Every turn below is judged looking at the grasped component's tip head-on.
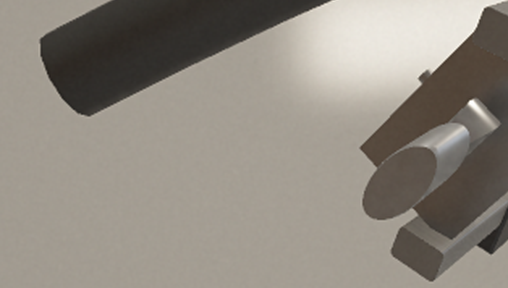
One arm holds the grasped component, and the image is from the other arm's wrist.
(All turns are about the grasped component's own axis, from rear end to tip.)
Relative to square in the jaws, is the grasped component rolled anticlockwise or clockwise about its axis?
clockwise
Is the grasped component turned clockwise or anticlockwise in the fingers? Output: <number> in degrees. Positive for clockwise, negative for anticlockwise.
22
